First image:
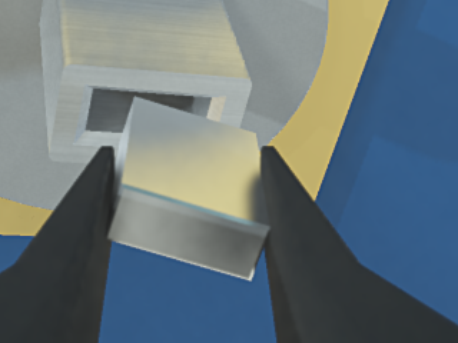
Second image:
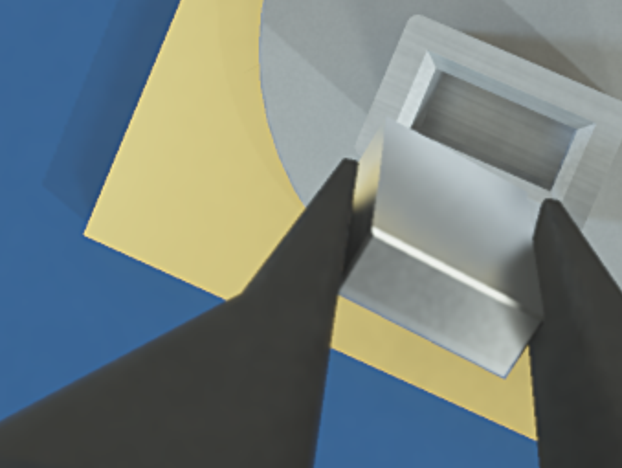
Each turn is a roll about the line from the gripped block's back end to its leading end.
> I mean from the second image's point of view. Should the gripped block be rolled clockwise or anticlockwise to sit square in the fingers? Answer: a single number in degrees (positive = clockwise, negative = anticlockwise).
-18

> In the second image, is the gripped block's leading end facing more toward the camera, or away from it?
away

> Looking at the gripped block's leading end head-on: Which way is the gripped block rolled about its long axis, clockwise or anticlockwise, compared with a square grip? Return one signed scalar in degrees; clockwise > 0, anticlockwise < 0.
-18

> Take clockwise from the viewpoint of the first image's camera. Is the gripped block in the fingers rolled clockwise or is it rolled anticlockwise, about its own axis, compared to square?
clockwise

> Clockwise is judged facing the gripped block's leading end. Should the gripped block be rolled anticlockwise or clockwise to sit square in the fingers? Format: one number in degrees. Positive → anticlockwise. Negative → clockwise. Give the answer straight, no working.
-18
